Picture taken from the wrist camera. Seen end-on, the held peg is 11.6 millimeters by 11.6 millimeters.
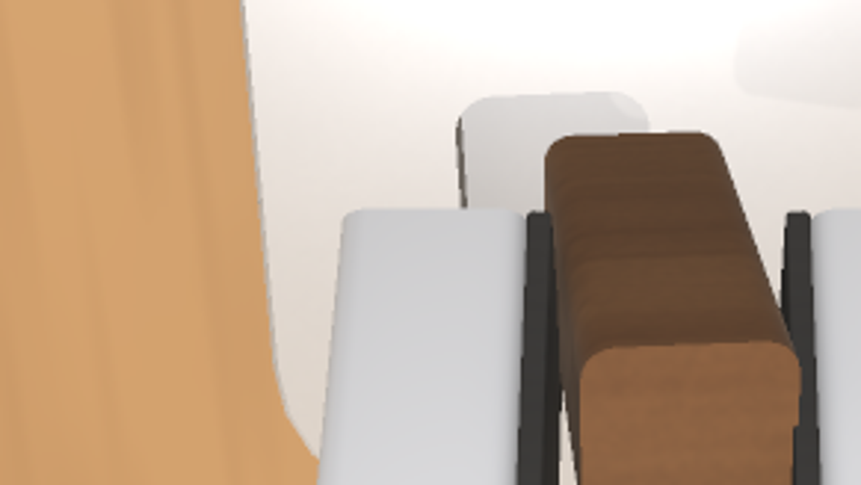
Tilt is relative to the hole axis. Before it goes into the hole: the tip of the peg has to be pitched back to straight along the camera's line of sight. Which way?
Away from the lens
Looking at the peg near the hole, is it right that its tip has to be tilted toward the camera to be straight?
No
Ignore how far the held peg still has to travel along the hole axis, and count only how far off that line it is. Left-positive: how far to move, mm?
5.2 mm
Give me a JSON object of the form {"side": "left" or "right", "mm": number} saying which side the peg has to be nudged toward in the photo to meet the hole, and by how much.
{"side": "left", "mm": 5.2}
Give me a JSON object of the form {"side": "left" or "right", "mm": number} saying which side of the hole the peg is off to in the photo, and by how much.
{"side": "right", "mm": 5.2}
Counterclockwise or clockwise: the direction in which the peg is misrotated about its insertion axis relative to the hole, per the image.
clockwise
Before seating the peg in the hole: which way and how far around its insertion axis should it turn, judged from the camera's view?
counterclockwise 2°
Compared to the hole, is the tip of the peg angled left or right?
Left.
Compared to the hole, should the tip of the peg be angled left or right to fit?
Right.
